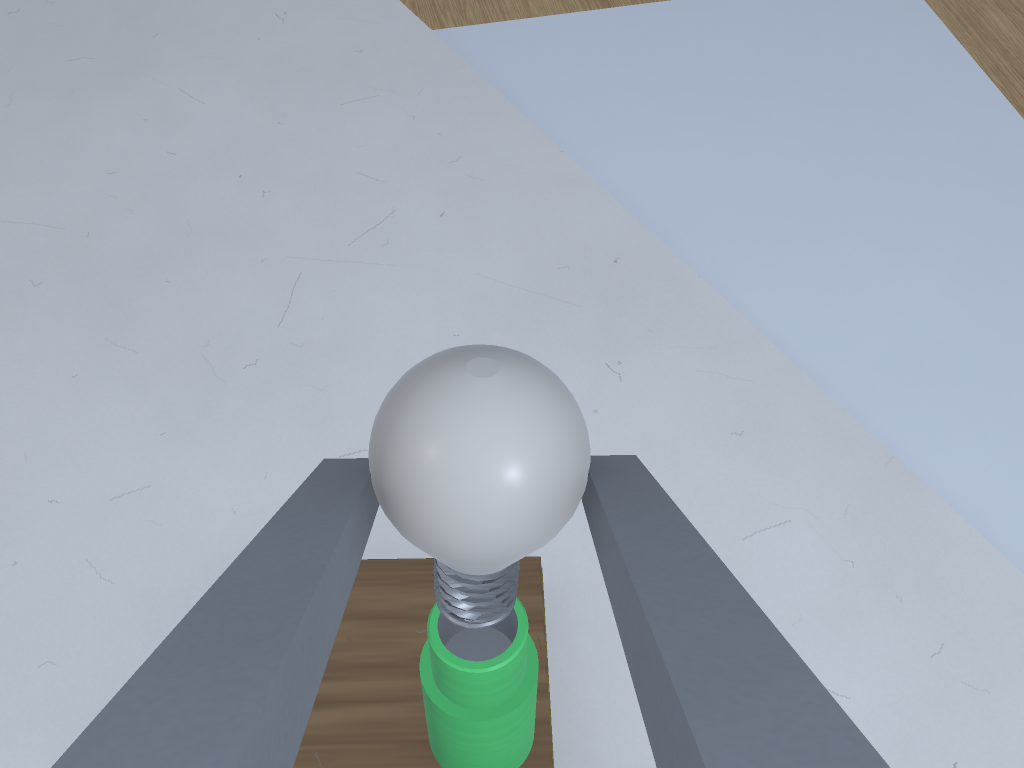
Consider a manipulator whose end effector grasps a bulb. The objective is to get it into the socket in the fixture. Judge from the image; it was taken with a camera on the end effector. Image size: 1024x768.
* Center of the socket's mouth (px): [477, 623]
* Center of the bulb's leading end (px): [475, 596]
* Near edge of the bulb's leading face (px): [477, 630]
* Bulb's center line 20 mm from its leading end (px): [478, 498]
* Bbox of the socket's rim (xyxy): [437, 588, 517, 661]
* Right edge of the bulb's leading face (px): [515, 595]
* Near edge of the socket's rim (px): [479, 661]
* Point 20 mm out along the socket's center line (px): [475, 551]
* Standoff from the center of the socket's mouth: 14 mm
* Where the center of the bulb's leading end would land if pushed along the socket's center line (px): [477, 644]
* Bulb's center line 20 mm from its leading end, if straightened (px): [472, 513]

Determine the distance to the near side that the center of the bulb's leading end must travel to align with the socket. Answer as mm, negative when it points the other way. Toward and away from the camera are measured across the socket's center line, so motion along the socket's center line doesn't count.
-3

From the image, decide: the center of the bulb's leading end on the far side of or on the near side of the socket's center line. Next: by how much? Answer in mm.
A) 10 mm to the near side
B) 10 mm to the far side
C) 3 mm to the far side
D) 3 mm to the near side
D

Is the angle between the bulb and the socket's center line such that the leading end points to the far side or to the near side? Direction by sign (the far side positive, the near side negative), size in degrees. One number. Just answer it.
-7

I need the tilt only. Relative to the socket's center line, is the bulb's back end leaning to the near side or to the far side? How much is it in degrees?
7° to the far side

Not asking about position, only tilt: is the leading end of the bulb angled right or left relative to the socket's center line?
Left

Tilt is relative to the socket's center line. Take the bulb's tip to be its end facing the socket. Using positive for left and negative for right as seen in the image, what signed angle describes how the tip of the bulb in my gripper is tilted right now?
2°

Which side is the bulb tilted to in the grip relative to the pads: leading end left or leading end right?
Left
